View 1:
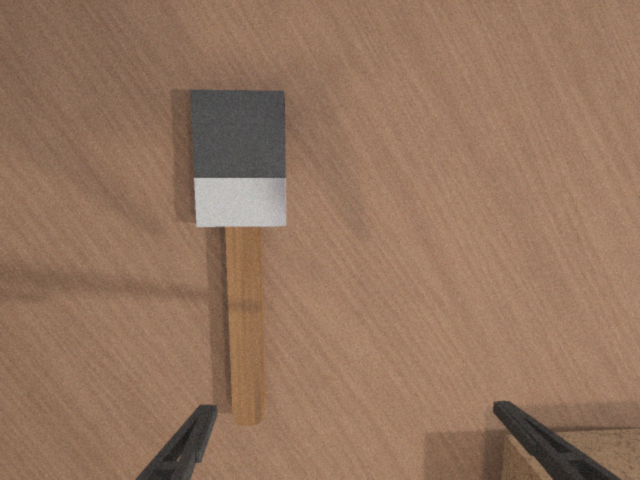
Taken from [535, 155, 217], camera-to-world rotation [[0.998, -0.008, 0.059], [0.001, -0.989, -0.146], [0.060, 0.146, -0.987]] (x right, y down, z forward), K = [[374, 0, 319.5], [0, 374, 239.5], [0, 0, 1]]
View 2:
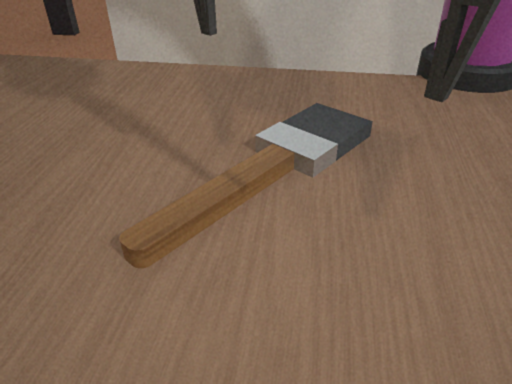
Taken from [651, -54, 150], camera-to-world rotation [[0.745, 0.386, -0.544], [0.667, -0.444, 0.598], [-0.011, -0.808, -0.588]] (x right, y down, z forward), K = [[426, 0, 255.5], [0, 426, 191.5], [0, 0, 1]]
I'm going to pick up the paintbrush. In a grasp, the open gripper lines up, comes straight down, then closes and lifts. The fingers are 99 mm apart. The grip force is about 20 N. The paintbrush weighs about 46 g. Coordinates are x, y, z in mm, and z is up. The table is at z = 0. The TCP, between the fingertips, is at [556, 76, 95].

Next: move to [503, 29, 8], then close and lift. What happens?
It's held firmly, and lifts cleanly.
